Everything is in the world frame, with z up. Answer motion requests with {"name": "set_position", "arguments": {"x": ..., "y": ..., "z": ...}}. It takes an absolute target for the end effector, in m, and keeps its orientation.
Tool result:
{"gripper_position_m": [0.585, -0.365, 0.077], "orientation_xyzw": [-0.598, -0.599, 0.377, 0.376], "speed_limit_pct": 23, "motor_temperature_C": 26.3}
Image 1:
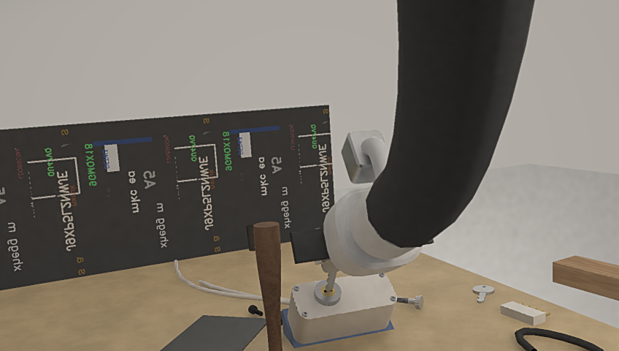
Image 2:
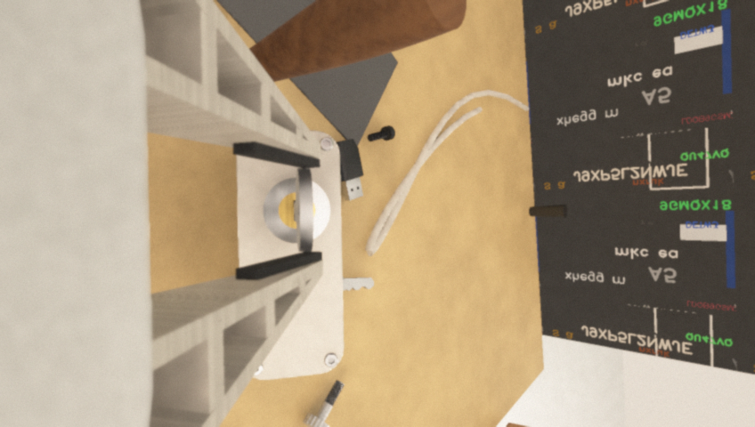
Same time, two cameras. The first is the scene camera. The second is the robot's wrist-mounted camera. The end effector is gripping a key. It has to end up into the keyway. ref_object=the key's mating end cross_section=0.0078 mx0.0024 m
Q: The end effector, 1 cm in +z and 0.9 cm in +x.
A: {"name": "set_position", "arguments": {"x": 0.594, "y": -0.365, "z": 0.087}}
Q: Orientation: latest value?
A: [-0.598, -0.599, 0.377, 0.376]
